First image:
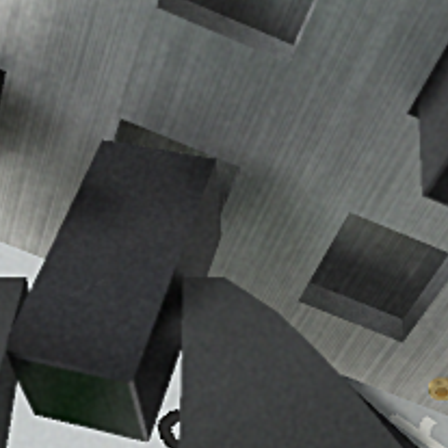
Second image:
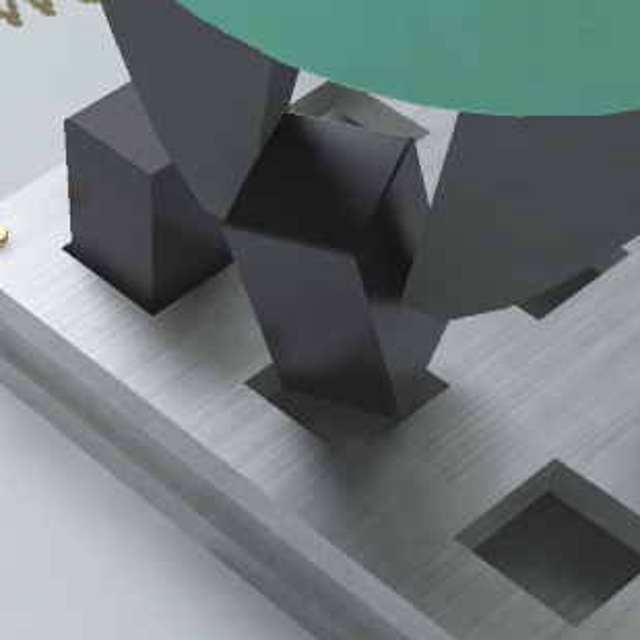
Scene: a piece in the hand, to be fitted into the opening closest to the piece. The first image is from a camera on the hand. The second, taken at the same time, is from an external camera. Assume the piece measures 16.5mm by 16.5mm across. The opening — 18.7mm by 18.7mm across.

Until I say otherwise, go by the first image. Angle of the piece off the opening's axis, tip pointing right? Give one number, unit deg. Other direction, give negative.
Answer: 1
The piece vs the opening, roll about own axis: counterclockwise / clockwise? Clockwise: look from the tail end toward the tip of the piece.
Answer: Counterclockwise
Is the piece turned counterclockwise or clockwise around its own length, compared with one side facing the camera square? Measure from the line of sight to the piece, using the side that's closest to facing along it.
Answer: Counterclockwise
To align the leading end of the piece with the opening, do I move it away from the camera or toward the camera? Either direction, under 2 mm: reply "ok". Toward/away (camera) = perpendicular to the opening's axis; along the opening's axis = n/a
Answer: Away
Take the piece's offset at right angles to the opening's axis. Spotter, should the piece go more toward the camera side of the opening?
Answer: No
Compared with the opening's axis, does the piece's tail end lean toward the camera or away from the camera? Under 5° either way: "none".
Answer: Away
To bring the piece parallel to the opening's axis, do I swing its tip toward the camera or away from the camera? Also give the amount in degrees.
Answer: Away, 18°
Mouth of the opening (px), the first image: x=161, y=194
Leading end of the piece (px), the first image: x=165, y=188
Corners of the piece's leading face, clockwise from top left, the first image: x=103, y=137, x=217, y=157, x=222, y=234, x=119, y=214
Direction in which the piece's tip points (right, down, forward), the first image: [0.28, -0.82, 0.50]
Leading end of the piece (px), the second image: x=368, y=352
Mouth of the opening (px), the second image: x=346, y=384
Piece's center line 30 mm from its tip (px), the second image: x=325, y=211
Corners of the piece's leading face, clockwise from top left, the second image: x=335, y=285, x=453, y=314, x=402, y=422, x=283, y=389
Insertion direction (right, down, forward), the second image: [0.04, 0.61, 0.79]
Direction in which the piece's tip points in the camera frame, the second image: [0.29, 0.42, 0.86]
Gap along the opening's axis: 3.4 mm
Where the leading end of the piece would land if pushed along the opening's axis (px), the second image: x=366, y=371
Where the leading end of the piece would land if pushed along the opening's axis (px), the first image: x=169, y=176
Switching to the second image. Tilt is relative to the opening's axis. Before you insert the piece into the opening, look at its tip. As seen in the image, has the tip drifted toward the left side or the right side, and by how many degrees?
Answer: The right side, 12 degrees
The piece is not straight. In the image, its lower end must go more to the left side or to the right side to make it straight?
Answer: left
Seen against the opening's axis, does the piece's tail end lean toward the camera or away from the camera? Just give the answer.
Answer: Toward
